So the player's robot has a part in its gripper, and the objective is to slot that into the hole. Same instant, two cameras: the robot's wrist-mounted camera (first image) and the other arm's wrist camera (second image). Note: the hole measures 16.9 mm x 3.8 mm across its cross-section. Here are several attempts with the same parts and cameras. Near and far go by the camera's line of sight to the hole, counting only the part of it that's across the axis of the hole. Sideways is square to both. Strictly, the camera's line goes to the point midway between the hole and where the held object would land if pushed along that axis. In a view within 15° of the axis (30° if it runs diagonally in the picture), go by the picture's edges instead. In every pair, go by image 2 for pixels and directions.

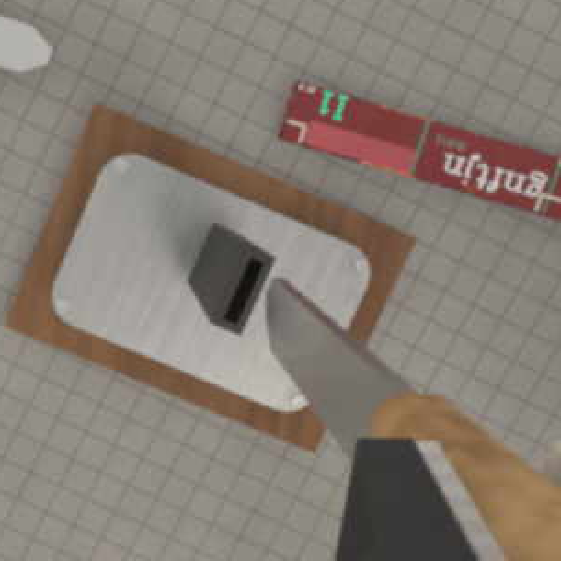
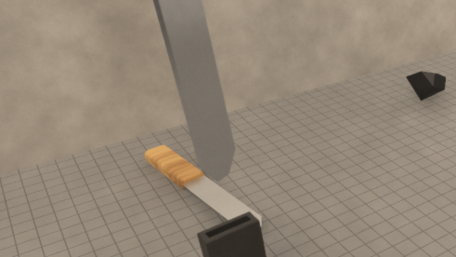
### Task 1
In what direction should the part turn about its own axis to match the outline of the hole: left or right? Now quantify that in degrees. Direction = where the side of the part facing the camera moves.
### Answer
Left, 23 degrees
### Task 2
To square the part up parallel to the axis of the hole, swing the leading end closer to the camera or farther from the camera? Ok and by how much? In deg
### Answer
Closer, 1 degree
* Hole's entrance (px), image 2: (228, 226)
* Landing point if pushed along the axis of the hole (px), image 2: (233, 225)
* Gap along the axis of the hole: 21.7 mm

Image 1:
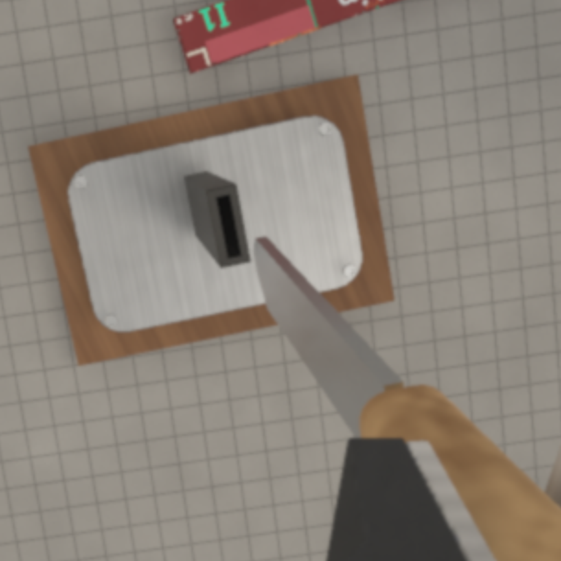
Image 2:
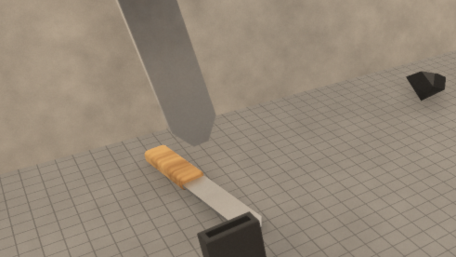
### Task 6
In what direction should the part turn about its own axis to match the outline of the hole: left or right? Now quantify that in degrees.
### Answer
0 degrees
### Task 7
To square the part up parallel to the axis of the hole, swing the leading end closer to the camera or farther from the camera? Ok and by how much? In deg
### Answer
Closer, 2 degrees
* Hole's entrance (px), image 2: (228, 226)
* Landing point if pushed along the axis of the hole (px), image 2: (221, 228)
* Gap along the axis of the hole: 36.8 mm

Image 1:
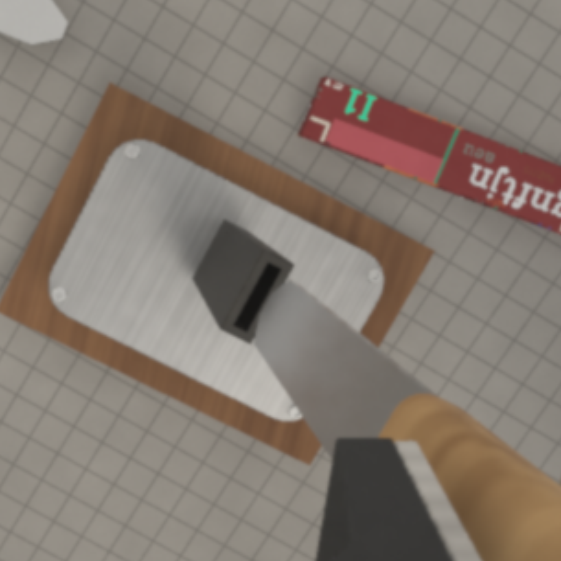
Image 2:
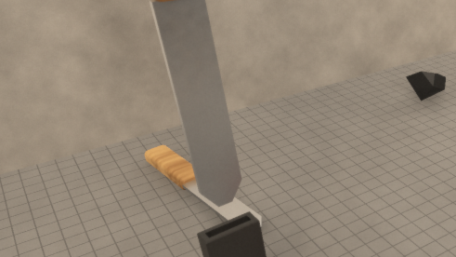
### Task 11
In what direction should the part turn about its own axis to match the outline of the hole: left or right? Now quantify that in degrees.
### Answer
0 degrees
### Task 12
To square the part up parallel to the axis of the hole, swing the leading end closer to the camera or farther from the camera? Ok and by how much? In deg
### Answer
0 degrees
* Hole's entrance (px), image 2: (228, 226)
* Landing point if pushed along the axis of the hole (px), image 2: (230, 225)
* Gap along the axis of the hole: 10.2 mm

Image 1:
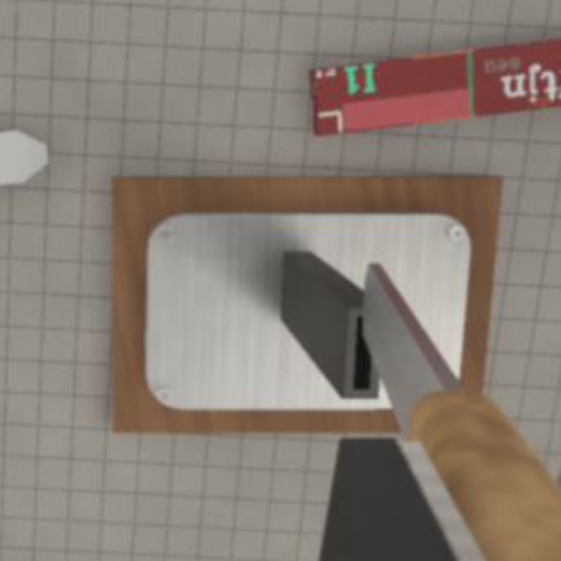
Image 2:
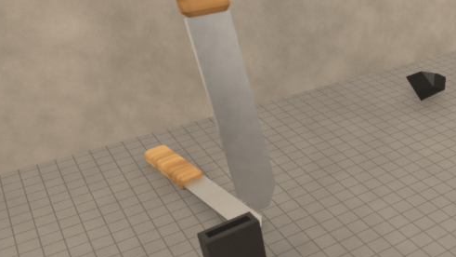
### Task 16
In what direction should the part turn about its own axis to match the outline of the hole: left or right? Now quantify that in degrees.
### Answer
0 degrees
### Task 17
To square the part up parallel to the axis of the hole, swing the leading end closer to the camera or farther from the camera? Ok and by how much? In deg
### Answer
Farther, 11 degrees
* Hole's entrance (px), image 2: (228, 226)
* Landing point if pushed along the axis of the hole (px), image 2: (262, 210)
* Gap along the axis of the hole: 1.1 mm

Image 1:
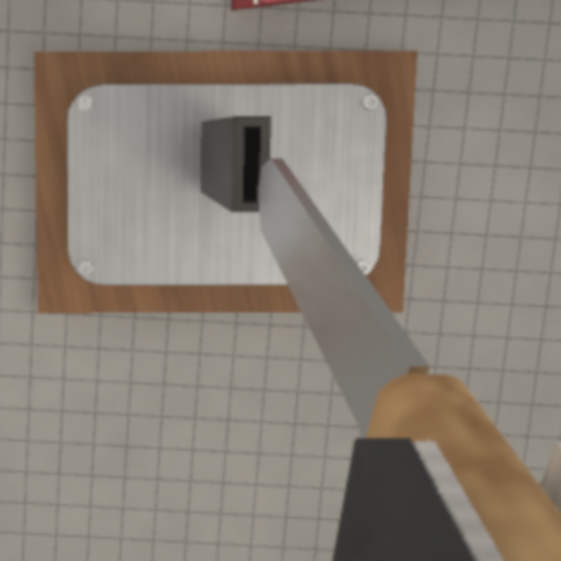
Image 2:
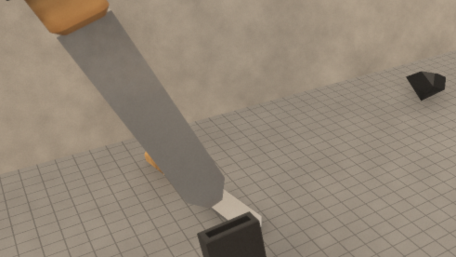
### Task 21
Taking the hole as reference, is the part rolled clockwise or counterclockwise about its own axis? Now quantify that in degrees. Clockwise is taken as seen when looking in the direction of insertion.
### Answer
Clockwise, 2 degrees
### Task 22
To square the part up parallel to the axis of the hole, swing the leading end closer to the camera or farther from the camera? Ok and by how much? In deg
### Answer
Closer, 7 degrees
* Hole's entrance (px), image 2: (228, 226)
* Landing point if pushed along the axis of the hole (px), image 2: (221, 229)
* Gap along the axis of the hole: 11.8 mm

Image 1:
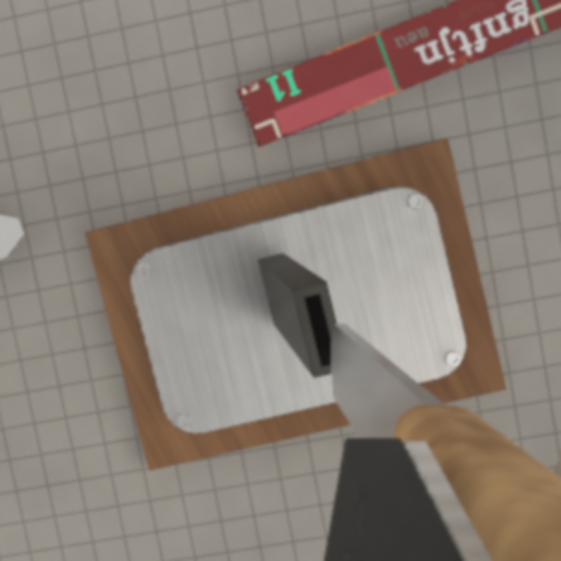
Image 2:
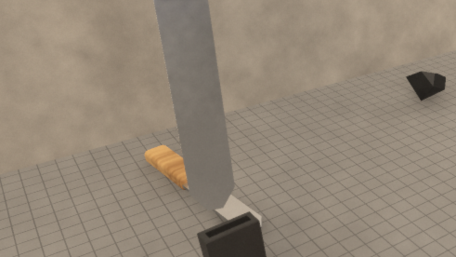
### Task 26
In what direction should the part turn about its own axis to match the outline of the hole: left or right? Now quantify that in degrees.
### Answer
Right, 15 degrees
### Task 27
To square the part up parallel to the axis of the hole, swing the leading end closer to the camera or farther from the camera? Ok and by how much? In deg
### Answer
Farther, 5 degrees
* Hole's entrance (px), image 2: (228, 226)
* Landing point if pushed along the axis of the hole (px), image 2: (220, 229)
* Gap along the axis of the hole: 9.7 mm
